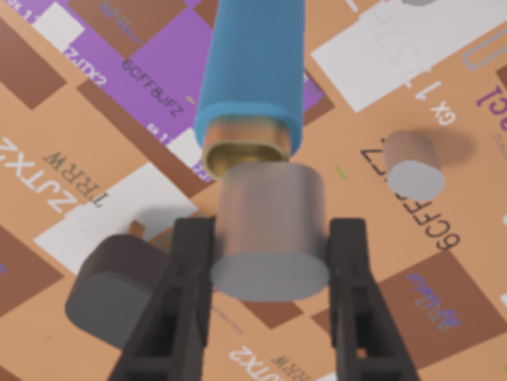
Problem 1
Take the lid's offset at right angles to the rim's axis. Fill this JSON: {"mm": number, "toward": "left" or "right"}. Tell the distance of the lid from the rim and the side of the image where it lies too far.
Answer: {"mm": 6.2, "toward": "right"}
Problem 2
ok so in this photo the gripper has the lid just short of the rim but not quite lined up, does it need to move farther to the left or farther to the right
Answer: farther to the left
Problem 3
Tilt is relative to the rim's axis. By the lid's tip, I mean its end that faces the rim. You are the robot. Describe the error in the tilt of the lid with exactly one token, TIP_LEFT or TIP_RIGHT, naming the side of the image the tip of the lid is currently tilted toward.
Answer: TIP_LEFT
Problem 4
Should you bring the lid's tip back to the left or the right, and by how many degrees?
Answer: The right, 2°
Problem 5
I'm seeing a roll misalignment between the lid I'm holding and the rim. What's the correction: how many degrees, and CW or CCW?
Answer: 2° CW
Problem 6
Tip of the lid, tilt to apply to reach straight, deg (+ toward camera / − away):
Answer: -2°
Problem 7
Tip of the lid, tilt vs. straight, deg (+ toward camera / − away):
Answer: 2°
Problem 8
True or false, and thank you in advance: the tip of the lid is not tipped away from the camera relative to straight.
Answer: True
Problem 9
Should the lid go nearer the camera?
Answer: Yes
